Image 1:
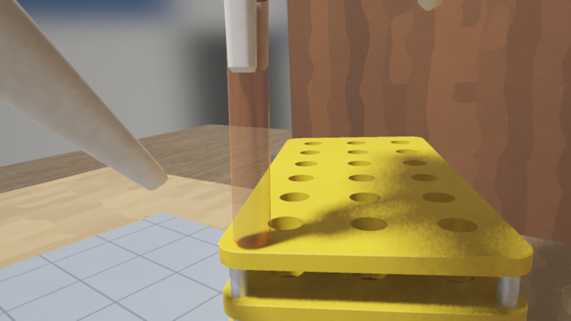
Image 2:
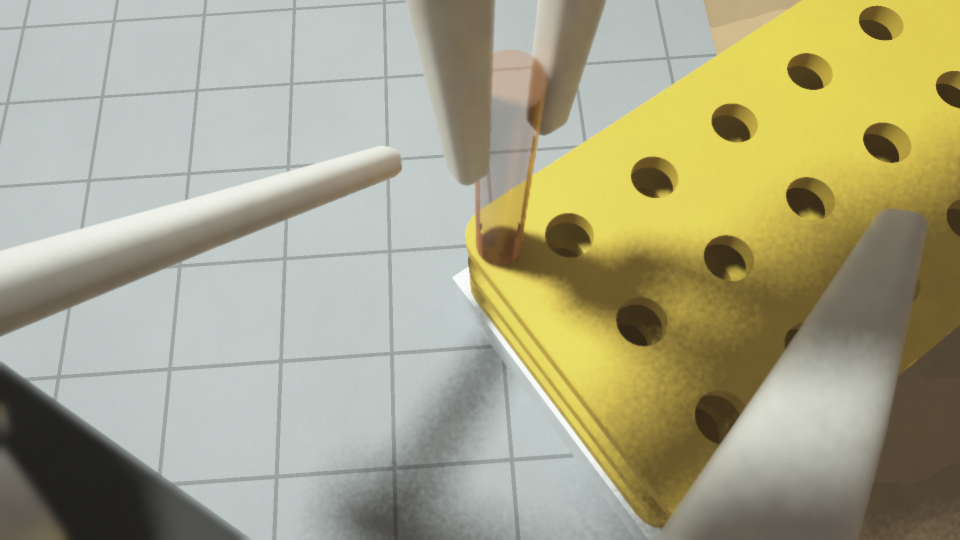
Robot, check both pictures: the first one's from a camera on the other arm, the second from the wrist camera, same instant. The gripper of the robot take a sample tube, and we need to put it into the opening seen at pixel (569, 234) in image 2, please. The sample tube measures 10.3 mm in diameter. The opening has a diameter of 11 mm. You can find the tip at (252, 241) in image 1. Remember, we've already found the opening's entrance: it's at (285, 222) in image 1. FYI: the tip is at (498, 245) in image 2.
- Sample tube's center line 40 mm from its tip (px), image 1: (248, 94)
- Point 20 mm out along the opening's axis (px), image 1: (282, 159)
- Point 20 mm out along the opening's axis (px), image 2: (579, 193)
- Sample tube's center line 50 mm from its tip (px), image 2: (506, 127)
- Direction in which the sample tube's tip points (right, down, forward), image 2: [0.00, 0.33, 0.94]
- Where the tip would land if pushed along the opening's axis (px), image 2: (498, 245)
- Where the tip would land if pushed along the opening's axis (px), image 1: (252, 242)

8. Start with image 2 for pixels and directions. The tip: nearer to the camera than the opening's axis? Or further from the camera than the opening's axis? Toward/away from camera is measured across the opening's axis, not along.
Nearer

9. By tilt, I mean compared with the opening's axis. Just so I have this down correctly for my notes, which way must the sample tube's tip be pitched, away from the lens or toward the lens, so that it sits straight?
Toward

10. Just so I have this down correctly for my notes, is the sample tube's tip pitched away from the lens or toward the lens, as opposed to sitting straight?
Away

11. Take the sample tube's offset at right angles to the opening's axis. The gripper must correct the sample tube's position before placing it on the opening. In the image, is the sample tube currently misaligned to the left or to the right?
To the left

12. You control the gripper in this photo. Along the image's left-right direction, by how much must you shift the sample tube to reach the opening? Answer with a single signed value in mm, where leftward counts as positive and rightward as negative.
-15.5 mm
